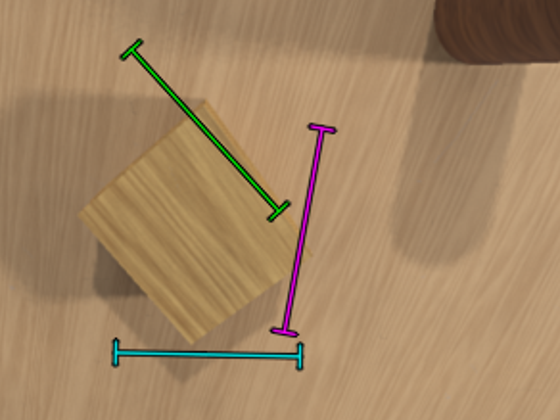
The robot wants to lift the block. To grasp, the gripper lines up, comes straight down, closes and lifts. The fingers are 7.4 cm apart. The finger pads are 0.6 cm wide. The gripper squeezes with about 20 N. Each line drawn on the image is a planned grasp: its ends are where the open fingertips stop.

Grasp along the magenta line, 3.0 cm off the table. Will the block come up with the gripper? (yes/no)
no
